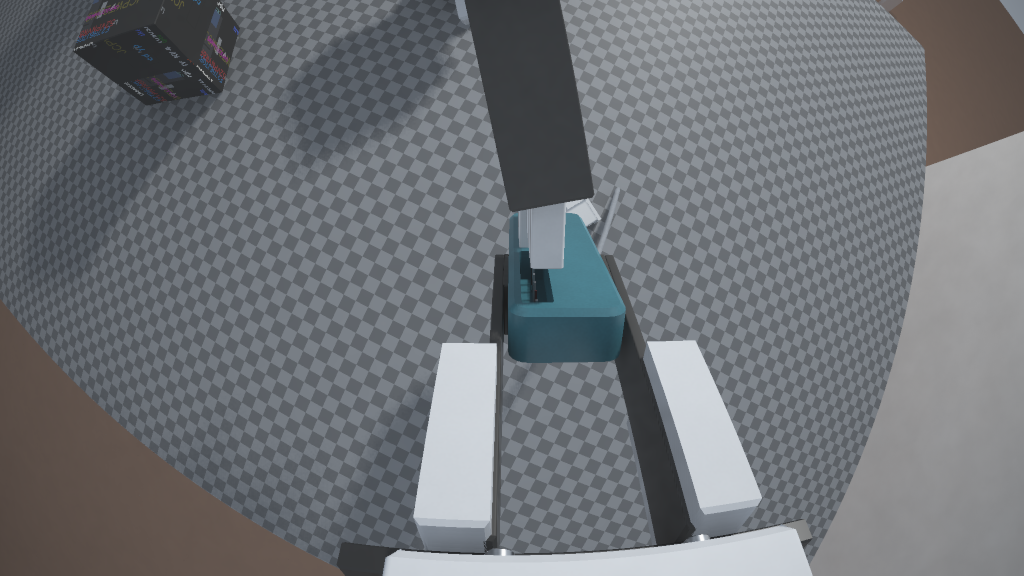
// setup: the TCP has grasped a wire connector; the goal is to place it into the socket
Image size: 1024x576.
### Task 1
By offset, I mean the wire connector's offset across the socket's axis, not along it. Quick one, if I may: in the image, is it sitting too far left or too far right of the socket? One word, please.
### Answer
right

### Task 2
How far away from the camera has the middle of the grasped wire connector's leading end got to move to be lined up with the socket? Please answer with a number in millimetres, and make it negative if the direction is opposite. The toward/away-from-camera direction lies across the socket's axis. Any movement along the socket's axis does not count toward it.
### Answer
0.0

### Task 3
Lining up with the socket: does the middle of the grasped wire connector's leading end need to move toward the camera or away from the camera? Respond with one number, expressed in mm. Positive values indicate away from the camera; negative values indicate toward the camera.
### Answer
0.0

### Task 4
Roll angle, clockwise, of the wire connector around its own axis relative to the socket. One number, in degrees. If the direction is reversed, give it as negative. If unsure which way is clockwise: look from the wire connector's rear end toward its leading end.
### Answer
0

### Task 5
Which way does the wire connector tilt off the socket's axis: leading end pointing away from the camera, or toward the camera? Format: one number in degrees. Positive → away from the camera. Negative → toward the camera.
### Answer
0

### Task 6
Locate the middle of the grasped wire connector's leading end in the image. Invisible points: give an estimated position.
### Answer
(542,244)

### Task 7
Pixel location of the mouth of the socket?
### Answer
(534,273)

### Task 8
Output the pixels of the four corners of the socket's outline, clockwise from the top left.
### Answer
(519,251), (544,251), (554,302), (521,302)

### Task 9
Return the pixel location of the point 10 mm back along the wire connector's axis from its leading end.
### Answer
(543,211)

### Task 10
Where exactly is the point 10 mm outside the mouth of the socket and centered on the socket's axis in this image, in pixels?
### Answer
(535,242)

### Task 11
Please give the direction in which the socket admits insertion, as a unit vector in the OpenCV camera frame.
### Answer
[0.00, 0.91, 0.42]

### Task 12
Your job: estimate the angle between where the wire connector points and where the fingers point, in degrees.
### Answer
11°

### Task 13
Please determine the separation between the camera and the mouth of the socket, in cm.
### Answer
13.9 cm

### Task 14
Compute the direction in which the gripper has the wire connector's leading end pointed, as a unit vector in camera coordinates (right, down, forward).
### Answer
[0.00, 0.91, 0.42]

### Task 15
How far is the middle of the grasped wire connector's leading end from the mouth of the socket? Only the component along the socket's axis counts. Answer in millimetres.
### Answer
9.6 mm

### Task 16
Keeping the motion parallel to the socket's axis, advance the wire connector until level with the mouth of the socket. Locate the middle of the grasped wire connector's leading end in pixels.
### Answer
(541,273)

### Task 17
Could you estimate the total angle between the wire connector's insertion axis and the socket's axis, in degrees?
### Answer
0°
